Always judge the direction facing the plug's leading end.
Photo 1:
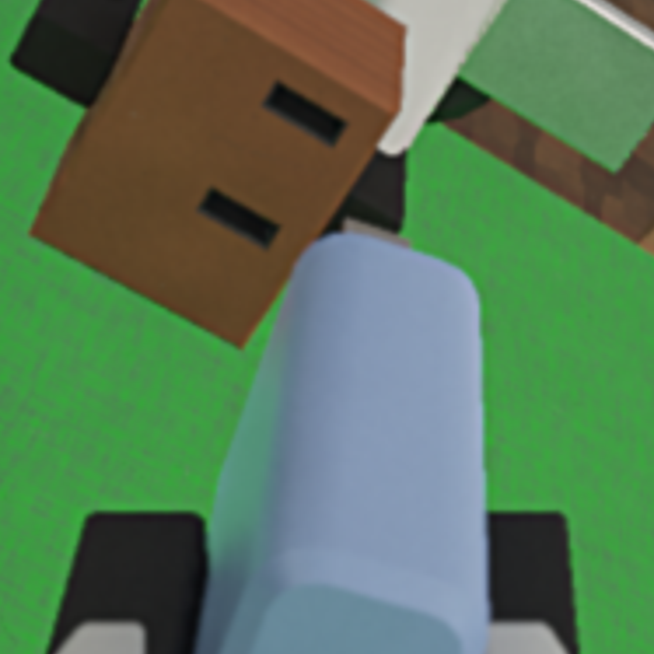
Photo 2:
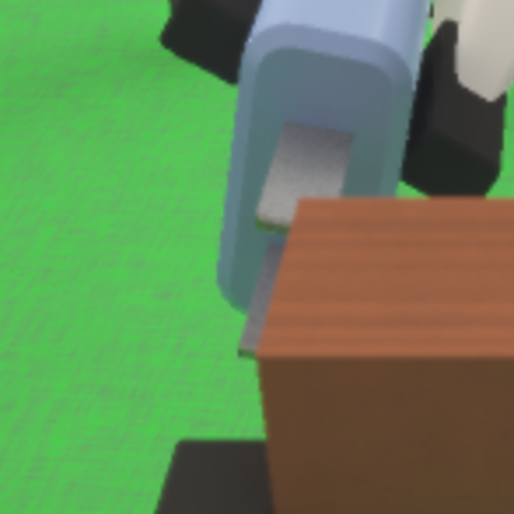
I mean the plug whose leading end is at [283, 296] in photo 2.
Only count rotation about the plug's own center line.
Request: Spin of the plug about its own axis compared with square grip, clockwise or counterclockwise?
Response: counterclockwise
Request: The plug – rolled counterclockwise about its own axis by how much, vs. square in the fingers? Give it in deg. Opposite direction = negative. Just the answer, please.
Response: 20
